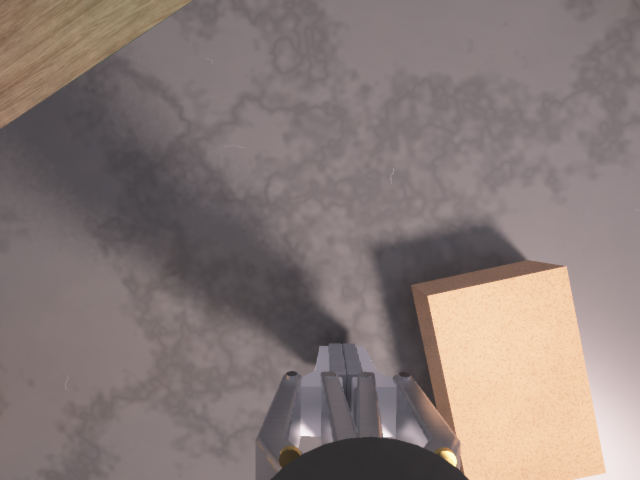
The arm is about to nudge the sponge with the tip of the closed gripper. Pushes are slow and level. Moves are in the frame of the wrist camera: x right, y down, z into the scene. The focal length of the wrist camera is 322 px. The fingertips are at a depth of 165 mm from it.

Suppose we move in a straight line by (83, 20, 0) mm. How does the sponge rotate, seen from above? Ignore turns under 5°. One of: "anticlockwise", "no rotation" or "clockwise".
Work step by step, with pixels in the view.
The push goes from (341, 364) to (503, 404).
In the view, it goes mostly right.
The center of mass is at (500, 371). Projected to the push's height, it's at (495, 367).
The push's line passes below the center of mass.
Pushing right, below the center of mass, turns it counterclockwise.
Answer: anticlockwise
